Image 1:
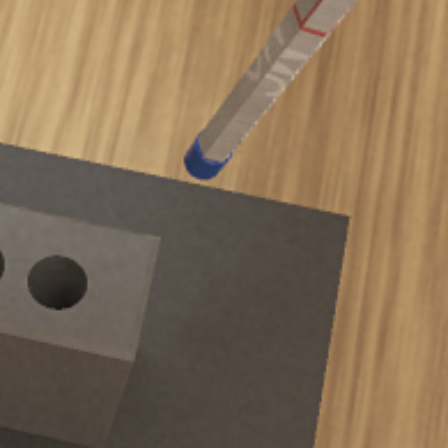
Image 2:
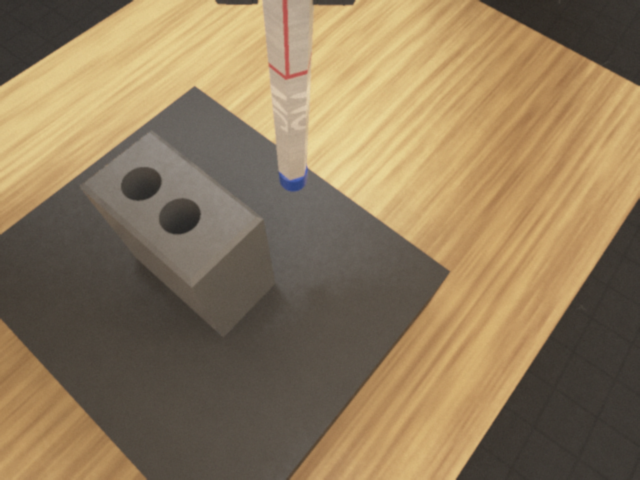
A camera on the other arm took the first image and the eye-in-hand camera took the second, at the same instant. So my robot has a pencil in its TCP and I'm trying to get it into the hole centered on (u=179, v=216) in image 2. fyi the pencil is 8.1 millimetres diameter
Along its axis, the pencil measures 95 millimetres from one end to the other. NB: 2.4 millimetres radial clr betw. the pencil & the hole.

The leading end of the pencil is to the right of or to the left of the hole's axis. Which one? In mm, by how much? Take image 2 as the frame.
right, 35.5 mm
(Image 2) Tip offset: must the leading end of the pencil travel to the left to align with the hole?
yes
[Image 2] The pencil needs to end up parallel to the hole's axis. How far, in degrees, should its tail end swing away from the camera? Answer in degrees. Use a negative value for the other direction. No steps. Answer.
11
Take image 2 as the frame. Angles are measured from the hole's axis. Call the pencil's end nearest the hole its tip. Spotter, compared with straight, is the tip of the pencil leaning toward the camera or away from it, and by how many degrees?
Away from the camera, 11°
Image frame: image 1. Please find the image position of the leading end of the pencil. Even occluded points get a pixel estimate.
(201, 163)
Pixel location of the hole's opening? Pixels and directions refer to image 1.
(57, 282)
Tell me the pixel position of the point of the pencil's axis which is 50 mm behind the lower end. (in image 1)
(298, 37)
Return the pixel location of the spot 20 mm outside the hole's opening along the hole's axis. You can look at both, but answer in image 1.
(65, 234)
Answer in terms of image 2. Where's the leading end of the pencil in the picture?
(293, 179)
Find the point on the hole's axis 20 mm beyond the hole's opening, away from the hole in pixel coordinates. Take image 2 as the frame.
(162, 180)
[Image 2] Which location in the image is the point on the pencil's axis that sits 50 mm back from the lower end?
(290, 82)
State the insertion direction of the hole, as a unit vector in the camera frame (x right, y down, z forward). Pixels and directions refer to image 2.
[-0.02, 0.44, 0.90]
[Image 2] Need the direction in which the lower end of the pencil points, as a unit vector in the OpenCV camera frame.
[-0.04, 0.25, 0.97]
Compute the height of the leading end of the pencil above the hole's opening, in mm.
13.2 mm
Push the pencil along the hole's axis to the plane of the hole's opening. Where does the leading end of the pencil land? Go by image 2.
(294, 202)
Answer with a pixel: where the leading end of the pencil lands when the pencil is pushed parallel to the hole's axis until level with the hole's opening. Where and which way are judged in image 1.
(189, 197)
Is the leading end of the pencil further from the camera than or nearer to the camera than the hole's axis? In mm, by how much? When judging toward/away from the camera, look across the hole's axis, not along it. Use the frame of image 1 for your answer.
further, 27.8 mm
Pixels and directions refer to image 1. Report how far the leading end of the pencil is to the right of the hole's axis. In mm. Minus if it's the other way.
22.9
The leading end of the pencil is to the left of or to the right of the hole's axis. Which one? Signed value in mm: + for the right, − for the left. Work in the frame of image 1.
22.9
